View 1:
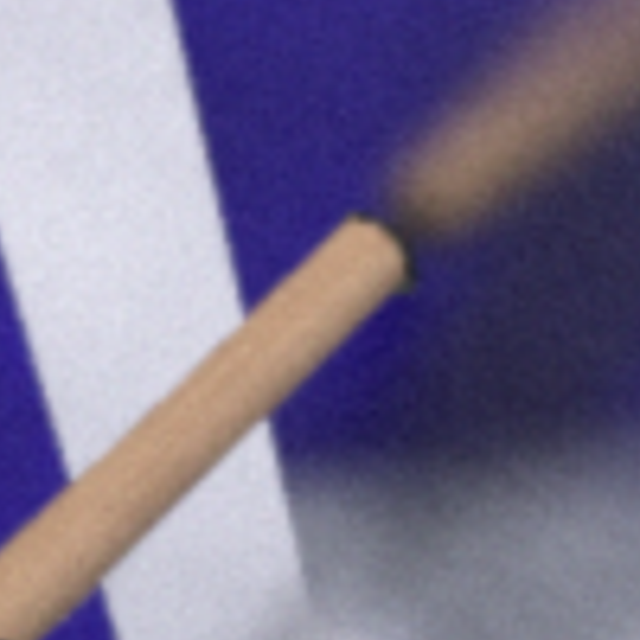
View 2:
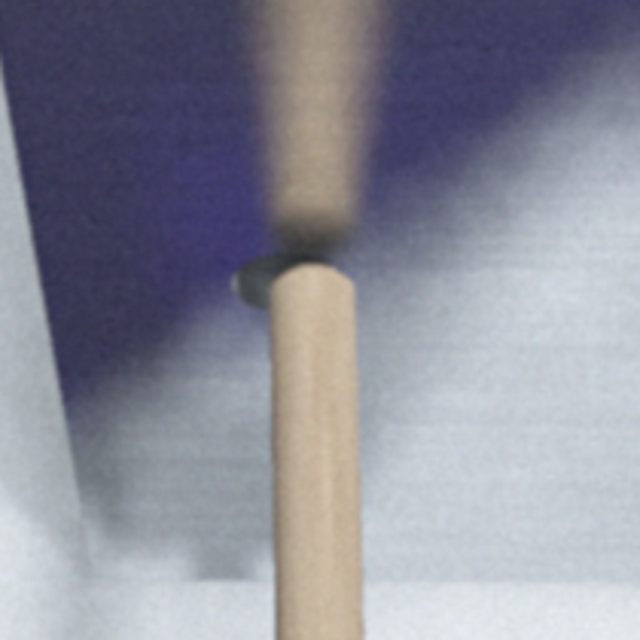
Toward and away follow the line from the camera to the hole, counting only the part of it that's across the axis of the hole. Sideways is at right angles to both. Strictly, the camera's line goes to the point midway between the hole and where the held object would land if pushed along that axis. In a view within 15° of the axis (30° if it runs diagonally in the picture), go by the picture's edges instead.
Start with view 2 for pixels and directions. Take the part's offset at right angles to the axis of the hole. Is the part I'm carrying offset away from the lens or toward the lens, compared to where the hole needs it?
It's offset toward the lens.
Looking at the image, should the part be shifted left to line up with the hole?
Yes
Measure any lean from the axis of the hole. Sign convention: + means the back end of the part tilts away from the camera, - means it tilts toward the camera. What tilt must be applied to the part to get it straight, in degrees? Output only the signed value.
-2
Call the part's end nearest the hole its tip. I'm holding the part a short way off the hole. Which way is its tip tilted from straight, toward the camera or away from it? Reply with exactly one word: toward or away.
toward
